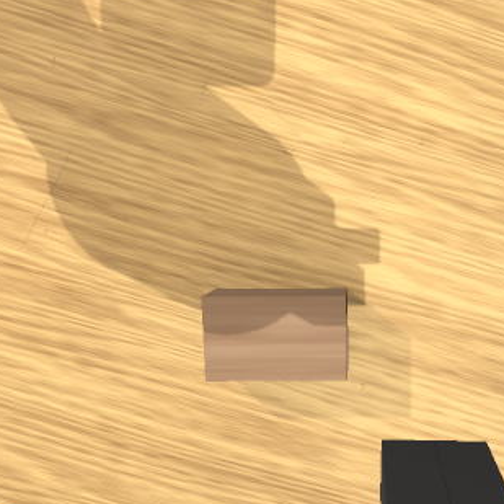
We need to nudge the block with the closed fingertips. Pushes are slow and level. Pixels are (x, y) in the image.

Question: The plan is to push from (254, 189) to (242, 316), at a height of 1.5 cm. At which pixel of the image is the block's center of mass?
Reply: (278, 333)

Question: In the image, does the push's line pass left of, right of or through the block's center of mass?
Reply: Left of it

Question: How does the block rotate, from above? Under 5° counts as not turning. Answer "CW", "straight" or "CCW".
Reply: CCW
